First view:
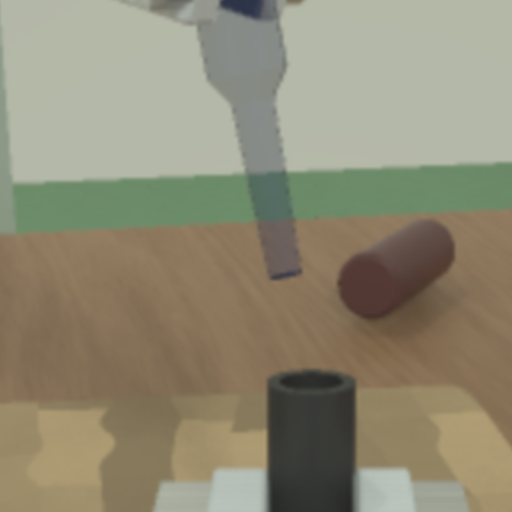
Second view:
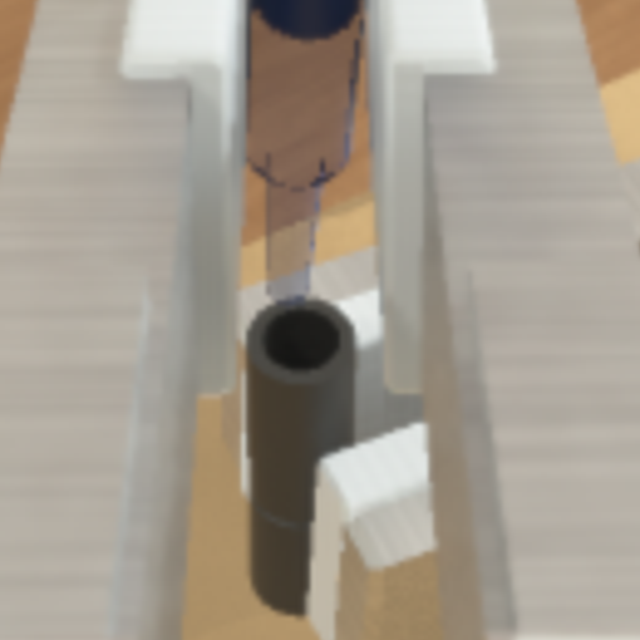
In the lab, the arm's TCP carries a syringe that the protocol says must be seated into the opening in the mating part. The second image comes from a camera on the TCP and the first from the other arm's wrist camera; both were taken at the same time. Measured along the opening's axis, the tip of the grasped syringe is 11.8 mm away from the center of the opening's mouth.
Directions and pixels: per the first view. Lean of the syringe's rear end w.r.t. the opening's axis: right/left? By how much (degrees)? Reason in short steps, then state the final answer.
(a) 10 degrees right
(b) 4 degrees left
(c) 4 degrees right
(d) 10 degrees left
Tip at [285, 275]
20 mm back along its center line: [252, 99]
If it were straight, that would be at [284, 97]
The difference has a component of 32.2 px left
At about 9.03 px/mm, that's 32.2 / 9.03 = 3.6 mm
Its rear end leans asin(3.6 / 20) = 10° that way, so its tip points right
Answer: d

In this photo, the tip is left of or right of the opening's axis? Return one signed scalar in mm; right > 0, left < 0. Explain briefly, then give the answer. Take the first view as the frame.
Tip at [285, 275], opening at [311, 381]
Gap along the axis ≈ 11.8 mm
Pushed straight in, it lands at [286, 374]
Its miss has a component of 25.4 px left
Scale that way ≈ 8.57 px/mm
Offset = 25.4 / 8.57 = 3.0 mm
Answer: -3.0

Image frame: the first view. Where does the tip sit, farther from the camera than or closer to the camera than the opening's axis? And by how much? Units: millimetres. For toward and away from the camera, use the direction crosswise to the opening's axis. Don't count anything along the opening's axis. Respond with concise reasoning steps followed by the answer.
The first view: tip at [285, 275], opening at [311, 381]
The second view: tip at [286, 287], opening at [301, 339]
Let g be the gap along the axis, d the offset away from the first view's camera, and s the offset to the right in the first view
s ≈ -3.0 mm
In the first view it looks 12.1 mm out along the axis: 0.96 g + 0.27 d = 12.1
In the second view it looks -1.3 mm across the axis (right is positive): -0.9 d - 0.43 s = -1.3
Solving: g = 11.8 mm, d = 2.9 mm
Answer: farther, 2.9 mm

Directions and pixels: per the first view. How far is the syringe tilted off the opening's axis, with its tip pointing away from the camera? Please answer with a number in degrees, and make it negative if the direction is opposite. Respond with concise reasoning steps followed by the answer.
If it were straight, the syringe would be seen about 78° from end-on
It's seen about 81° from end-on
Its rear end leans 81 - 78 = 3° farther from the camera, so its tip points closer to the camera
Answer: -3
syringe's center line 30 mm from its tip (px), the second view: [300, 90]
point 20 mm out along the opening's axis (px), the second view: [302, 190]
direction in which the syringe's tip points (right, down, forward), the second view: [-0.05, 0.69, 0.72]
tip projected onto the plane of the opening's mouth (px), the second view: [286, 373]
